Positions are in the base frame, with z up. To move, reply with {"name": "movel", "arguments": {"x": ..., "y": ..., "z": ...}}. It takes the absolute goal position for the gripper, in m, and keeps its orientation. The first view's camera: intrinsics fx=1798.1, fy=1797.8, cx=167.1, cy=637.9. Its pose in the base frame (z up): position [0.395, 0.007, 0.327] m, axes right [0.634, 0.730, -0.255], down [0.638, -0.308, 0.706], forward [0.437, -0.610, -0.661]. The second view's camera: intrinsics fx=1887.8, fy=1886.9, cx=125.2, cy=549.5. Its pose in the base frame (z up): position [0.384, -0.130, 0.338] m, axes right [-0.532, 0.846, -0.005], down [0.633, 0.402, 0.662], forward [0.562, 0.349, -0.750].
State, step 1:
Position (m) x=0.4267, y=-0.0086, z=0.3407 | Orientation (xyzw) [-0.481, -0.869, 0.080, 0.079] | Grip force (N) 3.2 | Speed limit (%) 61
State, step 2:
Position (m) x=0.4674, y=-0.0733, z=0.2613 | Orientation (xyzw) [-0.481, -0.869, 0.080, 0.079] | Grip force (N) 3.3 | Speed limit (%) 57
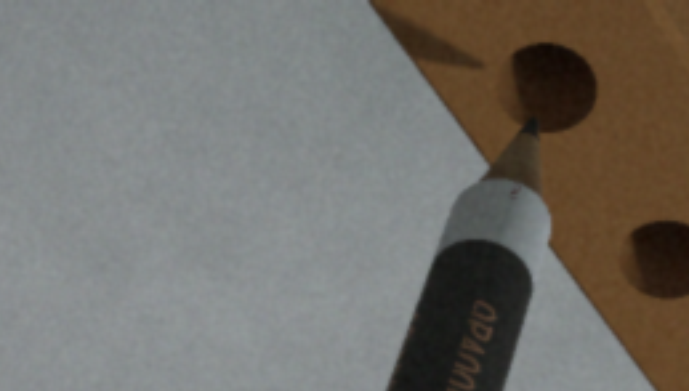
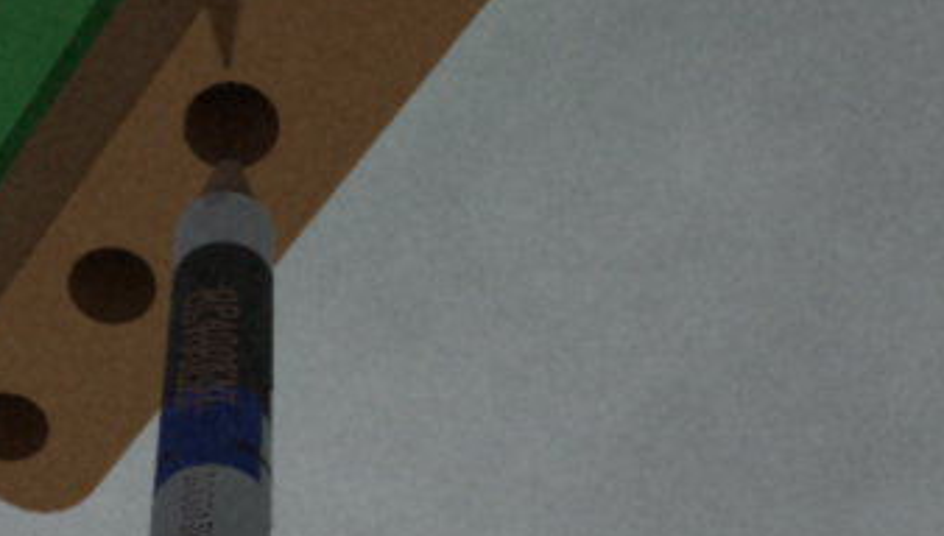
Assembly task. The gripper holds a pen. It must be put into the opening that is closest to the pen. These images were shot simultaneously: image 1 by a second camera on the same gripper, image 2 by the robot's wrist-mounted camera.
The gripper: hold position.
{"name": "movel", "arguments": {"x": 0.4674, "y": -0.0733, "z": 0.2613}}

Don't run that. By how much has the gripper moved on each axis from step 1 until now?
x=0.0407, y=-0.0647, z=-0.0794
